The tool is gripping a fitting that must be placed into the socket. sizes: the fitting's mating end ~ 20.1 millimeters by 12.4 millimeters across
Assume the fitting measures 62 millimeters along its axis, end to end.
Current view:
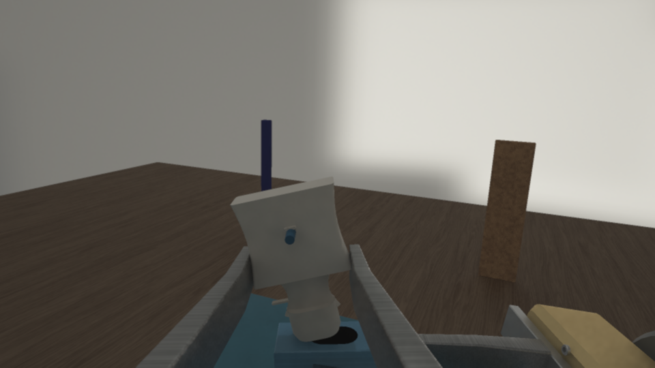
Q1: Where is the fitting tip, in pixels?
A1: (318, 332)
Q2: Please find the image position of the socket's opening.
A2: (333, 335)
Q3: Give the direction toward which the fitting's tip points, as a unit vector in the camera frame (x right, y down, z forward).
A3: [0.21, 0.95, 0.23]
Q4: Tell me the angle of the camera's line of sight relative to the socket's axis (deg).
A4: 57°
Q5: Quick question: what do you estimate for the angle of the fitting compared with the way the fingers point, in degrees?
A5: 91°
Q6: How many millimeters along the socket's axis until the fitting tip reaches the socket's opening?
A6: 2 mm
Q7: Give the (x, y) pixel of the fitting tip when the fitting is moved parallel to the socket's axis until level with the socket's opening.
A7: (318, 336)
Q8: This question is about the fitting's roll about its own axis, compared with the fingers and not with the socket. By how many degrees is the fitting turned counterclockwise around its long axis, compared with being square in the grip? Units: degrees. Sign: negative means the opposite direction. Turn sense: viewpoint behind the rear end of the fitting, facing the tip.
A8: 0
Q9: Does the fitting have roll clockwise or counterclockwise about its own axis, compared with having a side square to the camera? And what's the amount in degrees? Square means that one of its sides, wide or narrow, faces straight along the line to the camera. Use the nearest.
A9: Clockwise, 8°
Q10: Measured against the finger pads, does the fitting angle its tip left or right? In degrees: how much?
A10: Right, 12°
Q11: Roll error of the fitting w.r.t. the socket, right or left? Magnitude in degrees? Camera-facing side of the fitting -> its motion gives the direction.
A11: 0°
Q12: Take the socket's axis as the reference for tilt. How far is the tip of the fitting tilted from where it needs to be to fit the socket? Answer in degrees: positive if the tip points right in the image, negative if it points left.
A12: +12°
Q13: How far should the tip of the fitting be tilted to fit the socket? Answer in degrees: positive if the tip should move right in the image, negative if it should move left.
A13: -12°
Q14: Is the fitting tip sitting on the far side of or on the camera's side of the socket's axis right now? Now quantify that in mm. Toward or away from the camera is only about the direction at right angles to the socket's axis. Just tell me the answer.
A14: Camera's side, 1 mm
